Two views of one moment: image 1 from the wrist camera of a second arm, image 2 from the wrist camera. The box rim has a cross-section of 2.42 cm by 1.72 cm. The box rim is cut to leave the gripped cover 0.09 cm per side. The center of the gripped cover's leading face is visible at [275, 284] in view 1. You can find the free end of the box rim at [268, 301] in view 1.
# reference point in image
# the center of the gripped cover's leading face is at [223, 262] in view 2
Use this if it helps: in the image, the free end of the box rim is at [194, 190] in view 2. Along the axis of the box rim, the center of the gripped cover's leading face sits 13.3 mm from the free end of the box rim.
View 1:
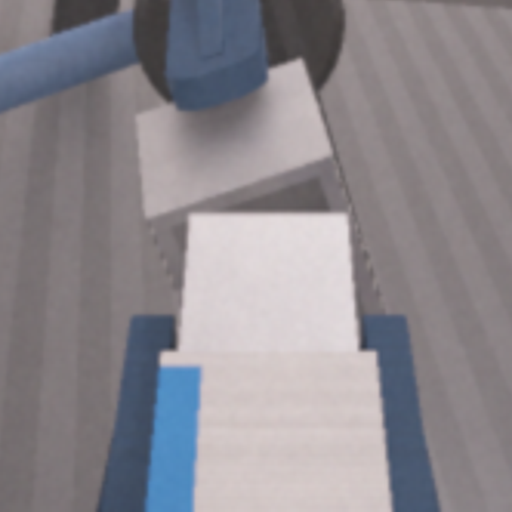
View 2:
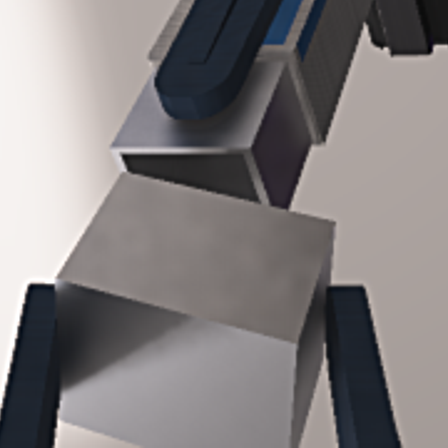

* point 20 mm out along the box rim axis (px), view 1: [268, 188]
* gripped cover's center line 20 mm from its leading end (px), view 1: [254, 189]
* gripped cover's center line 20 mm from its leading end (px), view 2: [178, 367]
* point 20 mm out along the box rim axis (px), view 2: [148, 291]
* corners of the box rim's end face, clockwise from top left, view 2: [109, 147], [250, 148], [280, 234], [143, 228]
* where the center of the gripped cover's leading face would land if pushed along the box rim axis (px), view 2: [249, 195]
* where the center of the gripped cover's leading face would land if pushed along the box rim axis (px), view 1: [275, 365]
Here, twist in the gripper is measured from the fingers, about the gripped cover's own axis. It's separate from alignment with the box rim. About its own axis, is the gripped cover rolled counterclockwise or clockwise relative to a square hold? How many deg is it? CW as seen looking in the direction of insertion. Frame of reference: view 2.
clockwise, 1.5°
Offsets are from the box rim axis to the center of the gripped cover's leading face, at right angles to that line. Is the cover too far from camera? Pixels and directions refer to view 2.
No
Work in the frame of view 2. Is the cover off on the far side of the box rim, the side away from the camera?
No
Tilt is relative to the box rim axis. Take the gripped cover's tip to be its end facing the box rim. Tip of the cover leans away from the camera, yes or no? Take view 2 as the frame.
Yes
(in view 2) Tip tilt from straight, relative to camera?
8.5° away from the camera.
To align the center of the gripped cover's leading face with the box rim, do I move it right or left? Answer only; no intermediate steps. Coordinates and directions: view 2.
left
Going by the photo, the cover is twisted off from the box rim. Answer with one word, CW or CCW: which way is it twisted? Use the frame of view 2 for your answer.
CW
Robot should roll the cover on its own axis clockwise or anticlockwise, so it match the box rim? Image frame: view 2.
anticlockwise
